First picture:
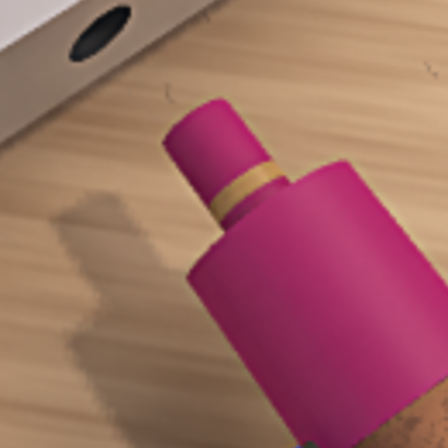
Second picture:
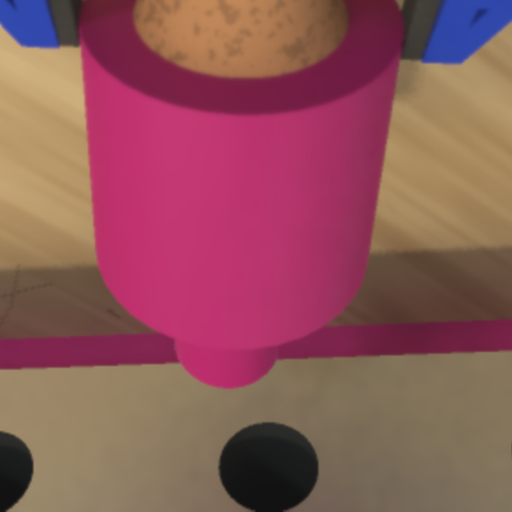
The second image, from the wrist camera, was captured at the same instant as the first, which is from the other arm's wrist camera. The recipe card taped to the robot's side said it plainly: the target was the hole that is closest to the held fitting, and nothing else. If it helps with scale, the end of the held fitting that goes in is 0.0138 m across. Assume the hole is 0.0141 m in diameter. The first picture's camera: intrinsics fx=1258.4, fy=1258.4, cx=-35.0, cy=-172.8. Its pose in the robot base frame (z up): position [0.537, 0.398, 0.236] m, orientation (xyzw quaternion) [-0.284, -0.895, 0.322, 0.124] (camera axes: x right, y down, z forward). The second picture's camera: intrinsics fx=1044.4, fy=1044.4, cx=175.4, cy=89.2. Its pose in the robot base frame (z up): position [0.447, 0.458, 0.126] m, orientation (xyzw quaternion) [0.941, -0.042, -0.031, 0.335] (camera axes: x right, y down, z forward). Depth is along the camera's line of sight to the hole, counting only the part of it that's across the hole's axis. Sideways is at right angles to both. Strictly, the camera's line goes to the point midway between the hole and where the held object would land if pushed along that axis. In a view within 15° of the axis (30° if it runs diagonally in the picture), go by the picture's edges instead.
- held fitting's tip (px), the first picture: (194, 122)
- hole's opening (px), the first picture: (100, 33)
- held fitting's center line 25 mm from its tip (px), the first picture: (287, 247)
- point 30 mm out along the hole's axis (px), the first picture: (218, 164)
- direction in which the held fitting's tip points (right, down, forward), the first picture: [-0.51, -0.69, 0.52]
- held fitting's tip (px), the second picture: (226, 347)
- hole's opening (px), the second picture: (268, 466)
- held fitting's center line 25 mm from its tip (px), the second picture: (232, 211)
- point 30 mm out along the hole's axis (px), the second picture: (257, 332)
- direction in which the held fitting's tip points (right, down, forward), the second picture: [0.00, 0.79, 0.61]
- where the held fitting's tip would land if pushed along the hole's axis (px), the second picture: (236, 435)
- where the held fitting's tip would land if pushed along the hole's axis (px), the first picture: (115, 36)
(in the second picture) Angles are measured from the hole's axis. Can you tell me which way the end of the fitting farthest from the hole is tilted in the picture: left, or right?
Right
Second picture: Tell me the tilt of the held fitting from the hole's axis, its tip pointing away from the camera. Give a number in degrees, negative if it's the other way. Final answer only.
-1
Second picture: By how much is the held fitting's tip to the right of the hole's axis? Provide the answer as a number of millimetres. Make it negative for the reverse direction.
-4
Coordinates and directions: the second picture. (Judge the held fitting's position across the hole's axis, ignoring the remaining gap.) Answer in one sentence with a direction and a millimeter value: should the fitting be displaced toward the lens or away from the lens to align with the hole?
It should be displaced 5 mm toward the lens.
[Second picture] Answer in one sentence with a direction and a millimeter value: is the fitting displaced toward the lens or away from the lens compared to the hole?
It is displaced 5 mm away from the lens.
